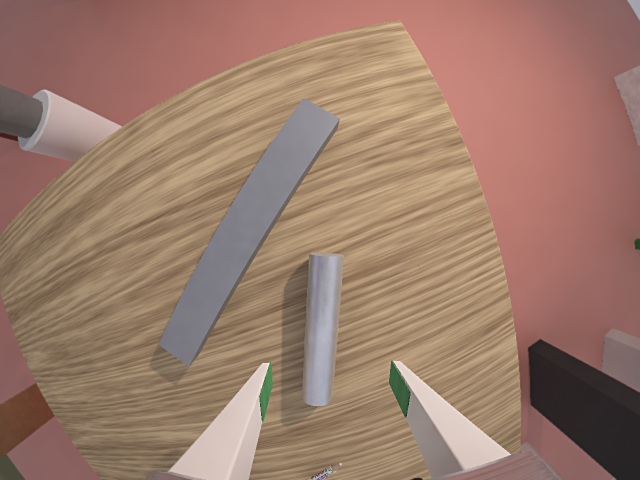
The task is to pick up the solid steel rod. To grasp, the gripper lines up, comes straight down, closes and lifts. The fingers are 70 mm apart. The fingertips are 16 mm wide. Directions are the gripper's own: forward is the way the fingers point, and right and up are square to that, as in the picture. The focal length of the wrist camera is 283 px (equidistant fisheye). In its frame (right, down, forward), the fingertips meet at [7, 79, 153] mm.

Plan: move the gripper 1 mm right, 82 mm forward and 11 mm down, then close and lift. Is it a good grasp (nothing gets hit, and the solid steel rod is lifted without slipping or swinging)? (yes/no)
no

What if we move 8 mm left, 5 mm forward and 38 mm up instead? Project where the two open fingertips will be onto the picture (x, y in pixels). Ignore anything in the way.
[256, 309] and [378, 310]

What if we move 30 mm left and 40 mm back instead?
[200, 407] and [347, 415]

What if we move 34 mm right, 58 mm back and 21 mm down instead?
[336, 471] and [477, 449]

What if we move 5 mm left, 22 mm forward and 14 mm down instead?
[270, 374] and [373, 374]

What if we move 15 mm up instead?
[270, 350] and [392, 349]

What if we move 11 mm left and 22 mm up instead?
[251, 339] and [374, 340]

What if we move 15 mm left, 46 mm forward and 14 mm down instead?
[262, 358] and [354, 359]

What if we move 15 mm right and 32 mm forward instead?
[299, 351] and [398, 348]
